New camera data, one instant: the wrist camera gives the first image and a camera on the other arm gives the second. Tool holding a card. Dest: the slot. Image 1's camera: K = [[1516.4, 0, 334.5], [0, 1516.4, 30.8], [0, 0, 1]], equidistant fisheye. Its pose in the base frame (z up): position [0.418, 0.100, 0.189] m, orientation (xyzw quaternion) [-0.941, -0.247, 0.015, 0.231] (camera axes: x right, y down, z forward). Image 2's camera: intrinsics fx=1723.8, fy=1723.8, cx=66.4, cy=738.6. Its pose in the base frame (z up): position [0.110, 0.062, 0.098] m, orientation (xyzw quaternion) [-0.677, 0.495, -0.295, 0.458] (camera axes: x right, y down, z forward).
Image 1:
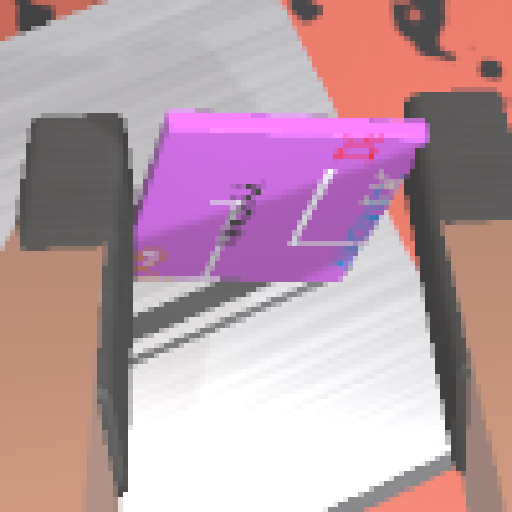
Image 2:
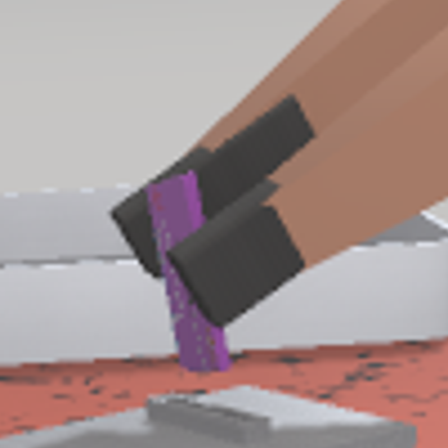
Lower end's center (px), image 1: (230, 271)
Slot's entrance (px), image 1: (228, 289)
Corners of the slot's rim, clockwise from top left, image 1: (121, 320), (323, 236), (334, 257), (131, 342)
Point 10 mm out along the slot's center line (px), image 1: (230, 262)
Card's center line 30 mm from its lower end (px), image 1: (295, 135)
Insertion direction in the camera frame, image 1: [-0.09, 0.44, 0.89]
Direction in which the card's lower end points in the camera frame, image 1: [-0.25, 0.55, 0.80]
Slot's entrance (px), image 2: (206, 407)
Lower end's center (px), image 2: (205, 370)
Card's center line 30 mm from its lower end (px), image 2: (171, 192)
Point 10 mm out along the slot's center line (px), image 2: (205, 350)
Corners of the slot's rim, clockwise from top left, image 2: (157, 397), (170, 395), (258, 418), (245, 420)
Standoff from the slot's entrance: 7 mm
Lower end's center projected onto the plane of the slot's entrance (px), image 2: (206, 407)
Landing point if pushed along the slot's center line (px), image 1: (229, 289)
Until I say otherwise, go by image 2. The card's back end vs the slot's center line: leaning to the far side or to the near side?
Far side
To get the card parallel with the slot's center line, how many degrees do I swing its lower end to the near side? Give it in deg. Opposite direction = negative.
-8
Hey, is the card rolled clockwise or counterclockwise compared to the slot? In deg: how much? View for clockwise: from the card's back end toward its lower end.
Clockwise, 21 degrees
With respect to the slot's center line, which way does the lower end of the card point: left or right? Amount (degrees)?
Right, 10 degrees
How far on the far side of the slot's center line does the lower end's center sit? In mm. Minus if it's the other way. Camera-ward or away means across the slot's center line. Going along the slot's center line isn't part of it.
0
